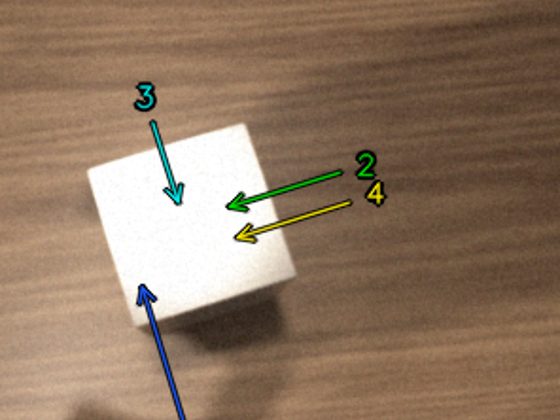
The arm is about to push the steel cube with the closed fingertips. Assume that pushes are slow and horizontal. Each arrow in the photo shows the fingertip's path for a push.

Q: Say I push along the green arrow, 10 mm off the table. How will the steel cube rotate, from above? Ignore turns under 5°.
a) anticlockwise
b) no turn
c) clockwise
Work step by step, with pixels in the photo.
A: The push goes from (340, 172) to (229, 206).
In the photo, it goes mostly left.
The center of mass is at (193, 240). Projected to the push's height, it's at (193, 249).
The push's line passes above the center of mass.
Pushing left, above the center of mass, turns it counterclockwise.
Answer: a
